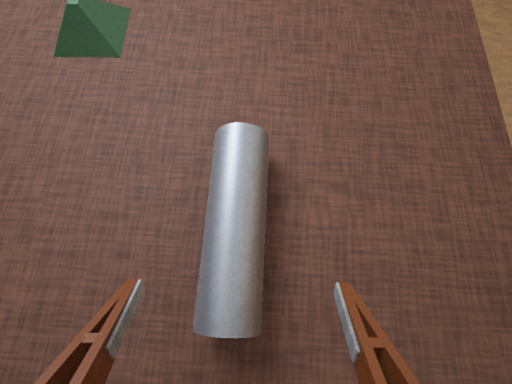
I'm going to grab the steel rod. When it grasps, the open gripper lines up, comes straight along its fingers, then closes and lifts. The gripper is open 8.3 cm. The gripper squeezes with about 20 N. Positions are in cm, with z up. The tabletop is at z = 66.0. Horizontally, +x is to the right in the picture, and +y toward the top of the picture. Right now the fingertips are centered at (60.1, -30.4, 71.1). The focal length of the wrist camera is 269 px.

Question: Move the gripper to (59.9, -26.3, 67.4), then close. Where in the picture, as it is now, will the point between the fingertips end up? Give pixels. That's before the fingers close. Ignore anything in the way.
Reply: (240, 214)

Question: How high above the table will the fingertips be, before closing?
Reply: 1.4 cm

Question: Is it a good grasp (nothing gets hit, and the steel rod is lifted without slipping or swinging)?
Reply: Yes

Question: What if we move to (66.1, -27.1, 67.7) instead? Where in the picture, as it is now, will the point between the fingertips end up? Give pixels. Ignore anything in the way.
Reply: (344, 226)

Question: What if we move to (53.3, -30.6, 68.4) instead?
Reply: (112, 289)

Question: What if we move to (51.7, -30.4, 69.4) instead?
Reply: (71, 285)

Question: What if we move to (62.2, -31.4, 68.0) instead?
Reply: (280, 306)
